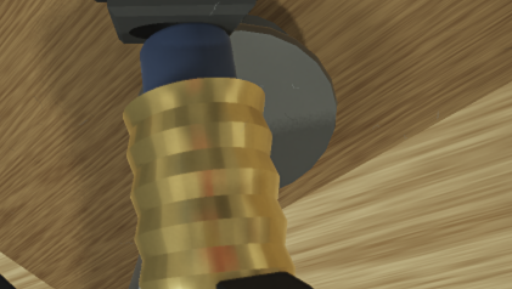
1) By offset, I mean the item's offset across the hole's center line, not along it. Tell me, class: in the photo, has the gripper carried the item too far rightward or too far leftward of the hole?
It has carried it too far rightward.

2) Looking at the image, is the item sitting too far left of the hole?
No

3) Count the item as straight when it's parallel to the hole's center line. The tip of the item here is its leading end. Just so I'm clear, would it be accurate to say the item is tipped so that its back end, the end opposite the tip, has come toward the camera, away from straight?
Yes

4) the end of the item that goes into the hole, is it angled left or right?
left

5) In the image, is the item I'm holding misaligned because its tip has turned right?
No

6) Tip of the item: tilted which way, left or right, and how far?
7° to the left
